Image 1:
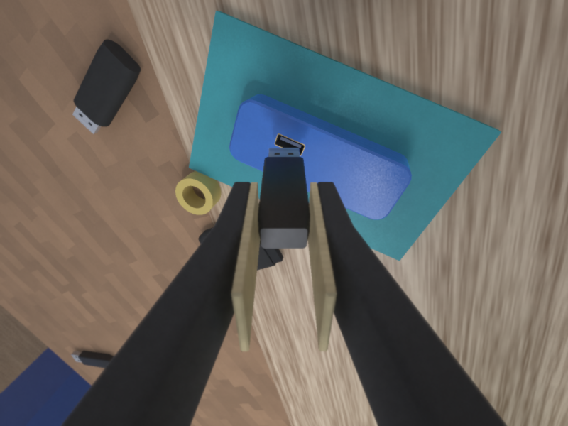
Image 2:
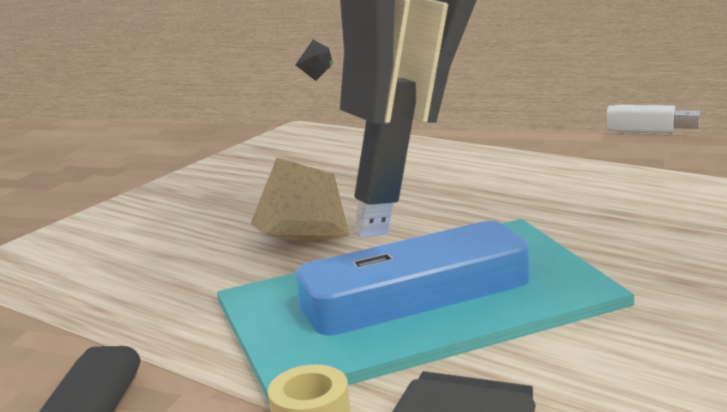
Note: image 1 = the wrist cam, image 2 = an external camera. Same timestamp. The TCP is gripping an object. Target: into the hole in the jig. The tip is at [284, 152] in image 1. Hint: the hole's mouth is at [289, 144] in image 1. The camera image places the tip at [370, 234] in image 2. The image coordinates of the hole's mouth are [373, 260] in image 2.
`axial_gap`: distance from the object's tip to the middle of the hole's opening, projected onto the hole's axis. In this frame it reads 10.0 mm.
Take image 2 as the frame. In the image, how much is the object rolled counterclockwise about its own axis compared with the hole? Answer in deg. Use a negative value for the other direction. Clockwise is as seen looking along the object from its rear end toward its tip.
19
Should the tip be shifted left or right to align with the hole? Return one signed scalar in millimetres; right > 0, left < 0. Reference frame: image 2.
-0.1
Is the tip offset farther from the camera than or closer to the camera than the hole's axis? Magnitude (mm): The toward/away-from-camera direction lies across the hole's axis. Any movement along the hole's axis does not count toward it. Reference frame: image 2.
0.1 mm closer
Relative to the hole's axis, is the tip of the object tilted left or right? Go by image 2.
left
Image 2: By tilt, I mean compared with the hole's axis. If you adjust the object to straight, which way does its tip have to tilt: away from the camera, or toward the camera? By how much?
Away from the camera, 5 degrees
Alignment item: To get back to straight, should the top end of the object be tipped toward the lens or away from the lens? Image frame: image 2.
The top end should be tipped 5° toward the lens.
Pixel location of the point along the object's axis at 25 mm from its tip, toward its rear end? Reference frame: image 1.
[284, 184]
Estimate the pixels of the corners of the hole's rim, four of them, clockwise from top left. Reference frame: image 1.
[278, 133], [304, 145], [300, 155], [274, 144]
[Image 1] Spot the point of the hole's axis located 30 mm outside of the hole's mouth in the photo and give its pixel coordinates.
[269, 171]
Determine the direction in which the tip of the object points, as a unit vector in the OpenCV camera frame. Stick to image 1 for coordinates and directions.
[0.00, -0.59, 0.81]
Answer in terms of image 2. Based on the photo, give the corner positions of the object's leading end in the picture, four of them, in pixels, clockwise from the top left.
[352, 233], [379, 230], [388, 234], [361, 237]
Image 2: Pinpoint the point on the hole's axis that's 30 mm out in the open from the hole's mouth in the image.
[365, 178]
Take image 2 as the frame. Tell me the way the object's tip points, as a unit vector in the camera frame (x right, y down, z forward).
[-0.15, 0.95, 0.28]
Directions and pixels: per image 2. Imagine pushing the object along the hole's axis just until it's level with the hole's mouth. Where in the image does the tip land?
[373, 260]
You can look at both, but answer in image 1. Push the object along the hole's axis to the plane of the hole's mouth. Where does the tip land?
[289, 145]
